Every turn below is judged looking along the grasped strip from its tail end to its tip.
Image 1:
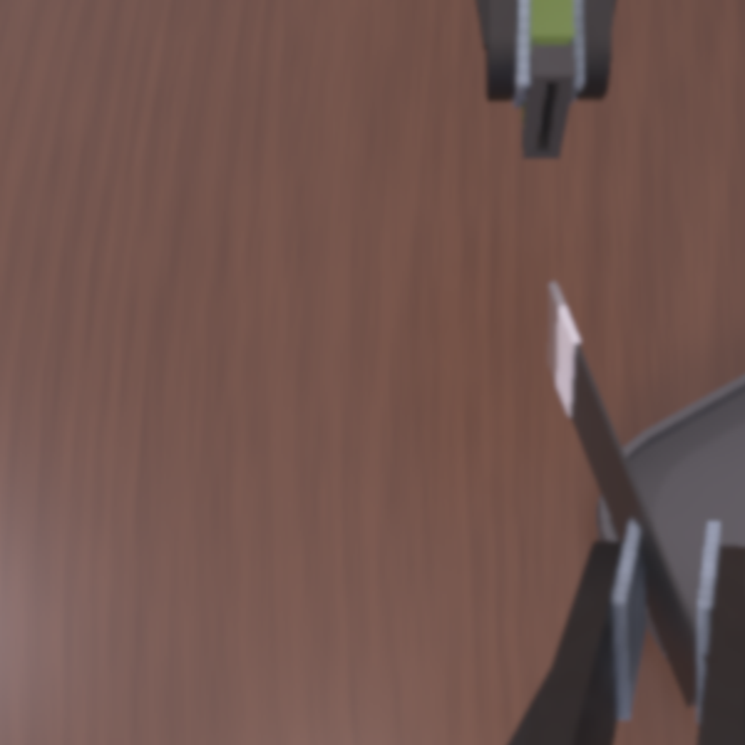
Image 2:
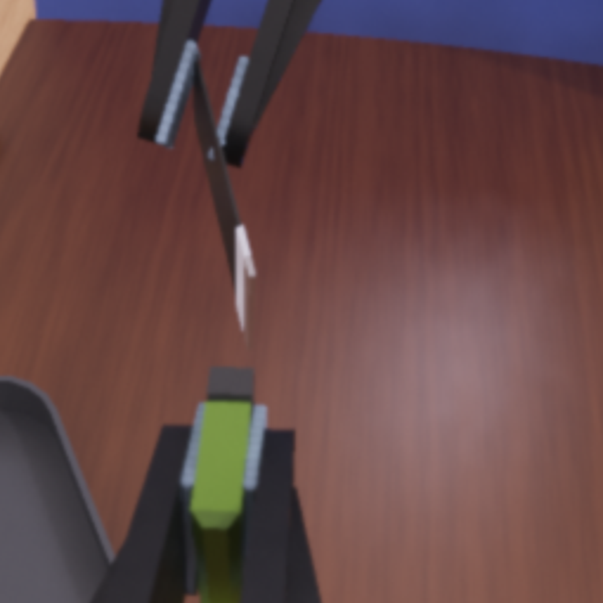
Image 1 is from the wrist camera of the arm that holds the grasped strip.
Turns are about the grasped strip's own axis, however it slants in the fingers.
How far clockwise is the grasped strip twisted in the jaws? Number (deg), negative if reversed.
10
